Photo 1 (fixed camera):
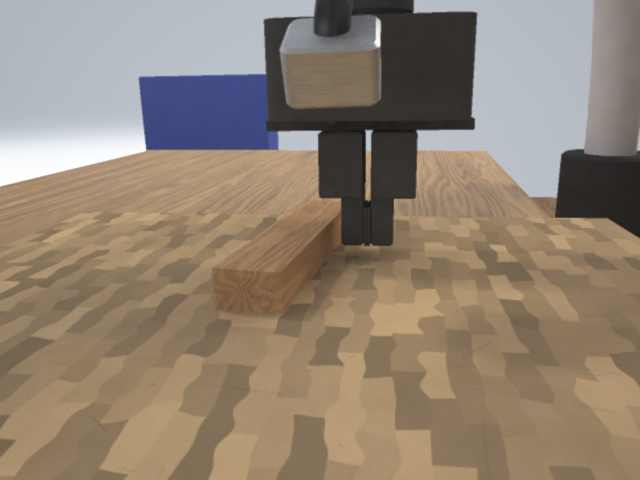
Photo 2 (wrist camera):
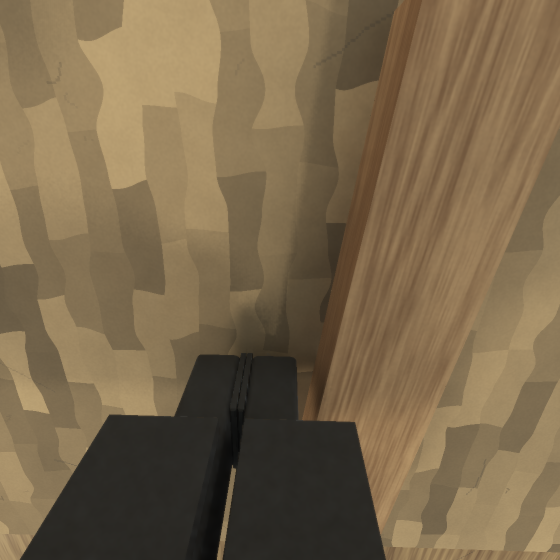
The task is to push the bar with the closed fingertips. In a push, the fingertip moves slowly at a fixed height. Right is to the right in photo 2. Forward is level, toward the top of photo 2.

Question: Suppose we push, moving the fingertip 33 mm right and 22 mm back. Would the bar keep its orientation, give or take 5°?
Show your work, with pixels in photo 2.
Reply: The push goes from (247, 380) to (354, 436).
In photo 2, it goes mostly right.
The center of mass is at (383, 340). Projected to the push's height, it's at (381, 335).
The push's line passes below the center of mass.
Pushing right, below the center of mass, turns it counterclockwise.
Answer: No.
